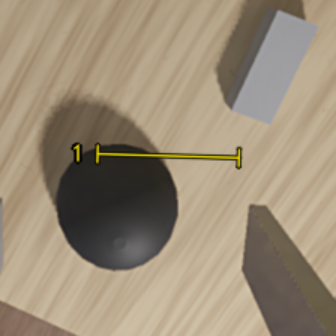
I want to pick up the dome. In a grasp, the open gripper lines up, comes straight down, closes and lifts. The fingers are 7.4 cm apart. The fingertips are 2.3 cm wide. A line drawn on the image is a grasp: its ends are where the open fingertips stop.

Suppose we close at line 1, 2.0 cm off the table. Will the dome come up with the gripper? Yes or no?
No
